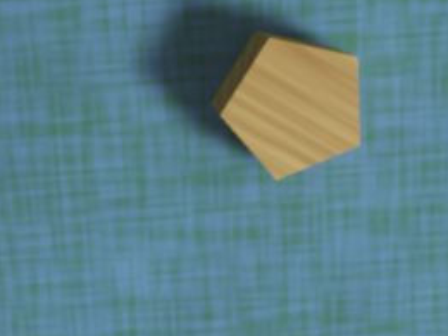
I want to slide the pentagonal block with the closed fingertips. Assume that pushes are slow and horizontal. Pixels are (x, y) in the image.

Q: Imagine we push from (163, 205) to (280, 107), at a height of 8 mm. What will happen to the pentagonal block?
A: It slides along with almost no turn.
